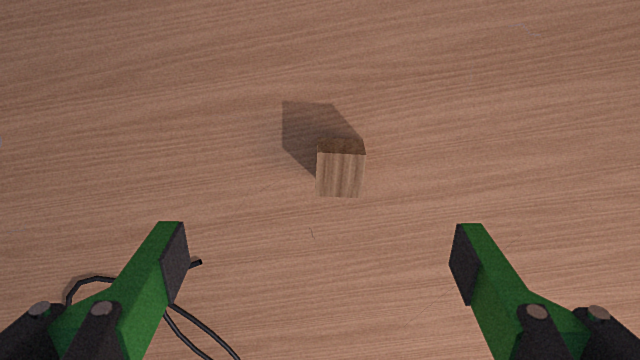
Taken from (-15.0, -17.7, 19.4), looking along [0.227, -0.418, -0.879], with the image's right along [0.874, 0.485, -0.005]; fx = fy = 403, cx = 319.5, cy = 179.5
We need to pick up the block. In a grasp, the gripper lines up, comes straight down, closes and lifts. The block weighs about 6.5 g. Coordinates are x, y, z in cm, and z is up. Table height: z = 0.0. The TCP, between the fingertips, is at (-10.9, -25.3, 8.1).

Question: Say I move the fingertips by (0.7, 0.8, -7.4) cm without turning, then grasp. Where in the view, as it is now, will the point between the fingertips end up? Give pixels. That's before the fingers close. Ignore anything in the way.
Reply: (339, 147)

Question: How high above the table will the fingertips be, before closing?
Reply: 0.7 cm

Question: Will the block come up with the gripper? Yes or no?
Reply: Yes
